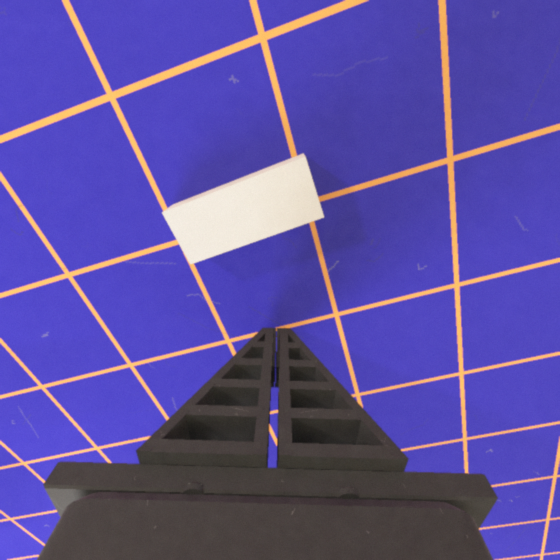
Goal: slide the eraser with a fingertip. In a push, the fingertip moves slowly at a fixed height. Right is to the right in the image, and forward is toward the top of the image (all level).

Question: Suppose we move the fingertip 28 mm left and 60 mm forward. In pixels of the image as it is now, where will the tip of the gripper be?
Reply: (194, 197)

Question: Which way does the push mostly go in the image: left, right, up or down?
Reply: up

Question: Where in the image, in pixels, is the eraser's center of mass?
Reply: (244, 210)

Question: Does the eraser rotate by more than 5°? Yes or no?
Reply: Yes
